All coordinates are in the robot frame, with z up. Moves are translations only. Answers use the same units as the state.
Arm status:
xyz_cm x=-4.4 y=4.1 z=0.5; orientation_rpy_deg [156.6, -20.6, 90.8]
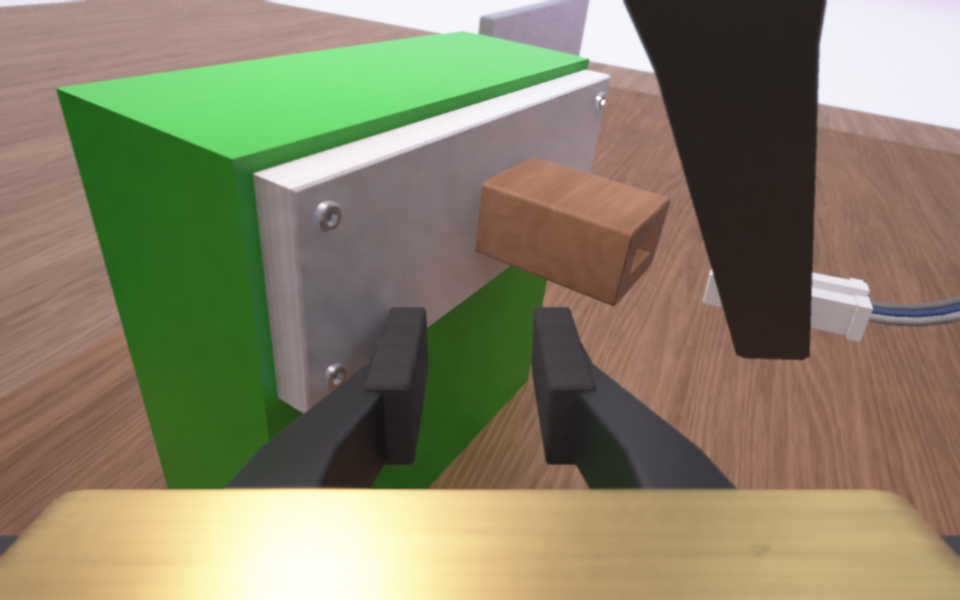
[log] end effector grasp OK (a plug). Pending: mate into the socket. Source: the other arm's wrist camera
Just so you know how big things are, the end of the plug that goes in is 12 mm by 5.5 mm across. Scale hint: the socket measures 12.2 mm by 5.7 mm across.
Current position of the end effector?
x=-4.4 y=4.1 z=0.5
